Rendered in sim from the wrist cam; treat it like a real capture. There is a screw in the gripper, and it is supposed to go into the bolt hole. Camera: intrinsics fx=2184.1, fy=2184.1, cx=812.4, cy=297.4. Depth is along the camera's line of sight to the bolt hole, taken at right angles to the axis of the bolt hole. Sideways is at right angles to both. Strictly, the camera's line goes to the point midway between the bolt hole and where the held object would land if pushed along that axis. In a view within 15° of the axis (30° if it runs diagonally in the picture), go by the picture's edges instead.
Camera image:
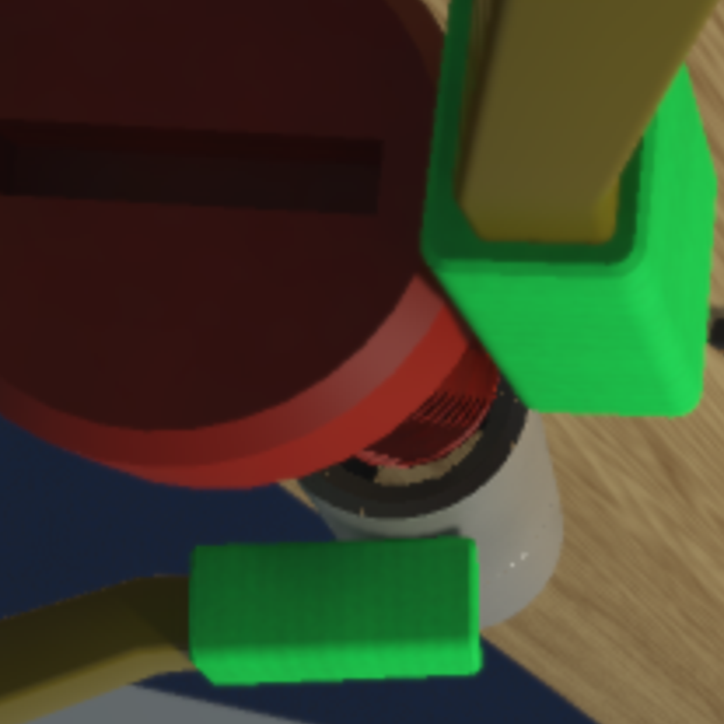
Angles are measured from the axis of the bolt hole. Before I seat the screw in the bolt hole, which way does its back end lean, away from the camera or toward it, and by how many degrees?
Toward the camera, by 4 degrees.
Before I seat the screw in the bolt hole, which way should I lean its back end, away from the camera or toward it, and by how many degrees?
Away from the camera, by 4 degrees.
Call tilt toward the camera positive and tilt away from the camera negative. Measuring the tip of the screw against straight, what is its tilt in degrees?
-4°
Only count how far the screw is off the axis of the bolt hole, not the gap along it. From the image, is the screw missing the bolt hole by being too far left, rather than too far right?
No
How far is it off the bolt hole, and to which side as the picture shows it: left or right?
1.0 mm to the right
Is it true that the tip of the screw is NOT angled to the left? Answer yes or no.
yes
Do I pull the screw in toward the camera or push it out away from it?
Push it out away from the camera, 5.2 mm.
